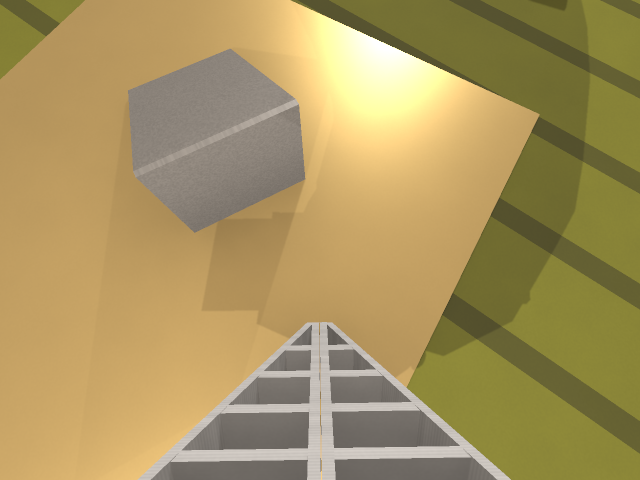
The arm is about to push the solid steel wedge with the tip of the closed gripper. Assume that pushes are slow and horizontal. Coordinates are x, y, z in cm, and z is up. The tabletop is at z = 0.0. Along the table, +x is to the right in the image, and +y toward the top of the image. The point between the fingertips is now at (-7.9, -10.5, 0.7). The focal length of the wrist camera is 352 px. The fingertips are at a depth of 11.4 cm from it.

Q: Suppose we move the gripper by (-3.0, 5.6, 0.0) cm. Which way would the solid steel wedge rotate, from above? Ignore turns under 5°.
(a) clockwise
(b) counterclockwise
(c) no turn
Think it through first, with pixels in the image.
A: The push goes from (319, 340) to (240, 184).
In the image, it goes mostly up.
The center of mass is at (214, 132). Projected to the push's height, it's at (220, 145).
The push's line passes through the center of mass.
Pushing up, through the center of mass, slides it with almost no turn.
Answer: c

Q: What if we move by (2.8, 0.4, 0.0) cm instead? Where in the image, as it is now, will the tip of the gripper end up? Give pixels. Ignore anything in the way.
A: (406, 327)

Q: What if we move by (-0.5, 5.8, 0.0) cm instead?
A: (305, 179)

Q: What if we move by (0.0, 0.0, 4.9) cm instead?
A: (319, 333)
